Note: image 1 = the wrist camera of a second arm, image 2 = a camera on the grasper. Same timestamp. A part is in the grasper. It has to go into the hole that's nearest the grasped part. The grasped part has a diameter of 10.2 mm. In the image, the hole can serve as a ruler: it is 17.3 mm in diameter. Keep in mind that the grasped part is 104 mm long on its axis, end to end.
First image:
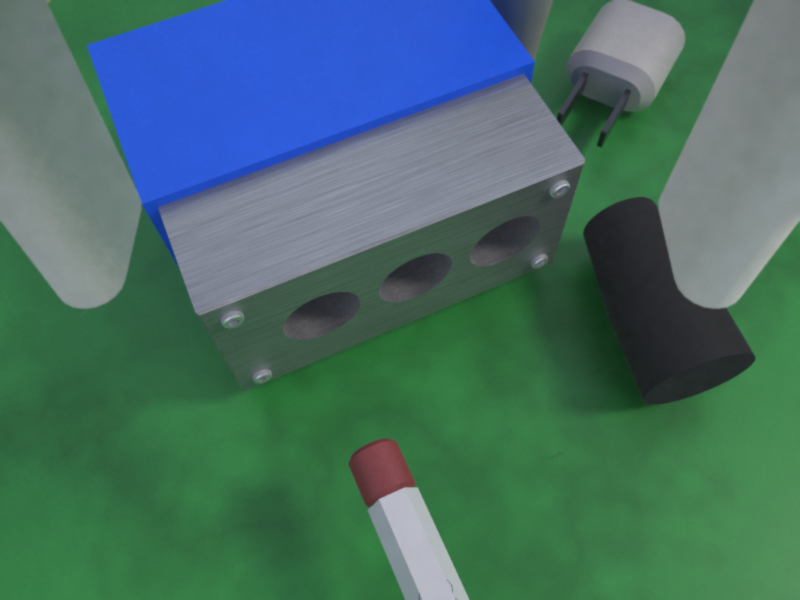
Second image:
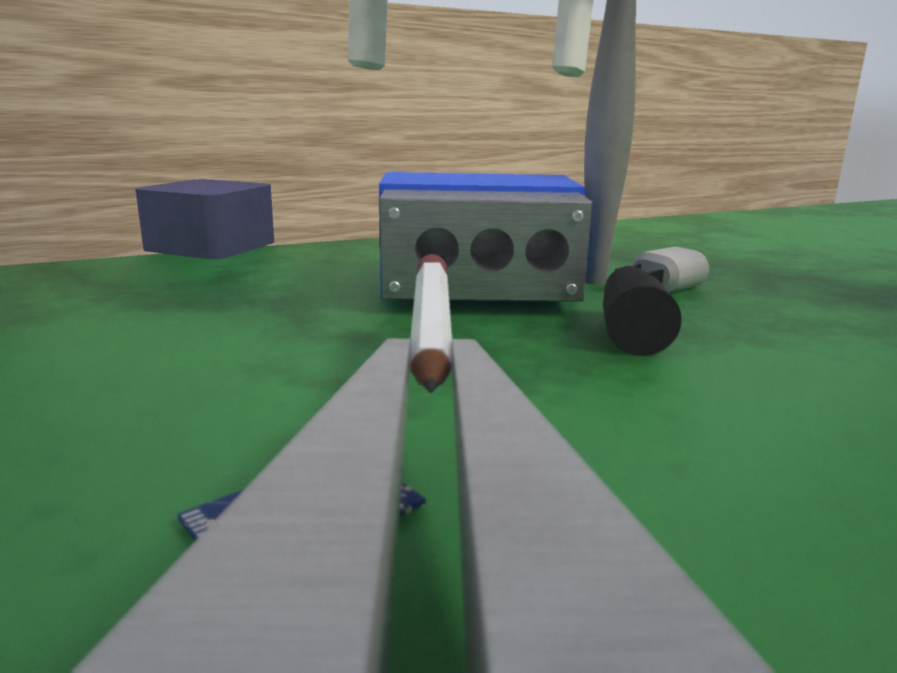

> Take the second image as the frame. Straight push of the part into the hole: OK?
Yes. It's lined up and straight, so guide it straight in.

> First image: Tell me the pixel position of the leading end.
[370, 449]

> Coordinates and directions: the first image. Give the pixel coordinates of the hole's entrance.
[322, 316]

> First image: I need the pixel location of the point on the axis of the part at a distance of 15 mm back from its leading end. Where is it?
[402, 521]

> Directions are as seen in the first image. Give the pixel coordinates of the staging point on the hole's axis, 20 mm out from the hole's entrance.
[358, 398]

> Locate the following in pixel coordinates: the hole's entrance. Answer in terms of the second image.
[437, 249]

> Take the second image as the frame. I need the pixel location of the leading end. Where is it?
[432, 268]

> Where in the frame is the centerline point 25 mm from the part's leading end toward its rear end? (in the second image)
[431, 287]

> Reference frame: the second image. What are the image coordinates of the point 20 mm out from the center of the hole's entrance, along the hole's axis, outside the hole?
[437, 261]

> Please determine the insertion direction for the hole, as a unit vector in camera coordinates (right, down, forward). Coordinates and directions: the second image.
[-0.02, -0.33, 0.94]

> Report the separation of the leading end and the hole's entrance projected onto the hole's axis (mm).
30.5

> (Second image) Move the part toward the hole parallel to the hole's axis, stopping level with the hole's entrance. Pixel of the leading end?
[432, 249]

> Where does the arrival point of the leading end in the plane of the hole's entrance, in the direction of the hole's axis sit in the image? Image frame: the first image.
[314, 319]
